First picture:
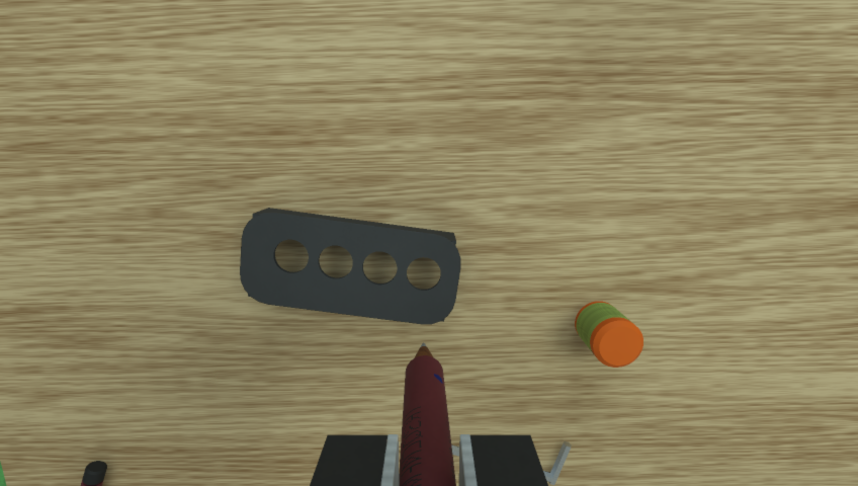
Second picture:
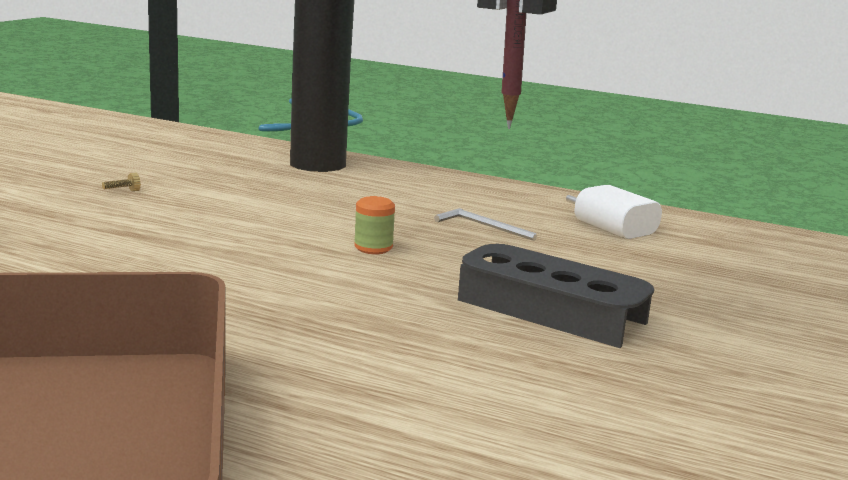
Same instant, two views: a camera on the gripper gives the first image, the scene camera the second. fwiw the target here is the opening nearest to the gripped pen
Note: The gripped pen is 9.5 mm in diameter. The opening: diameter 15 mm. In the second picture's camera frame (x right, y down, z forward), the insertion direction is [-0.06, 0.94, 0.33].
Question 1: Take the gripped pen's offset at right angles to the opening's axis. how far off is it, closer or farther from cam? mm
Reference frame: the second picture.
farther, 2 mm
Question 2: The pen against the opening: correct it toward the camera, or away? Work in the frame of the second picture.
toward the camera
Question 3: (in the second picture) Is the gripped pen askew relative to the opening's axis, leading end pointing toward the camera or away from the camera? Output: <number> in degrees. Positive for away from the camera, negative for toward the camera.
1
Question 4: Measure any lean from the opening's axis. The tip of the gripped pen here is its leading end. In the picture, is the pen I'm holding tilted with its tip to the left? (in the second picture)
No
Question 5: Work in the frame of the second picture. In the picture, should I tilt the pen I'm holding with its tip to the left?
Yes
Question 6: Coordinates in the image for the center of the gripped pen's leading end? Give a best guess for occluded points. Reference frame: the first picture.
(423, 344)
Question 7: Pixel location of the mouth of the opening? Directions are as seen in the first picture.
(423, 274)
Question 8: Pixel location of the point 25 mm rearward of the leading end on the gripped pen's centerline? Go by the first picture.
(424, 388)
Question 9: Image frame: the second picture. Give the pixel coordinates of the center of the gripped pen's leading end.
(508, 128)
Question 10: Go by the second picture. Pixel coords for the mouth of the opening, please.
(497, 258)
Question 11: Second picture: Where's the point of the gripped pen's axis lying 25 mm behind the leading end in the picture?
(512, 77)
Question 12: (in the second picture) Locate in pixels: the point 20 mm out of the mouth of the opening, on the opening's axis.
(500, 220)
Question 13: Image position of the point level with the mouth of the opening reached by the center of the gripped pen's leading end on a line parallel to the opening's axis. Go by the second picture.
(497, 256)
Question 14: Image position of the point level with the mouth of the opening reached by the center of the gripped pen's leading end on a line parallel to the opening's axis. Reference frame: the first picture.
(425, 278)
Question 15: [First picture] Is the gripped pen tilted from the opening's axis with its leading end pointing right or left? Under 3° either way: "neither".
neither
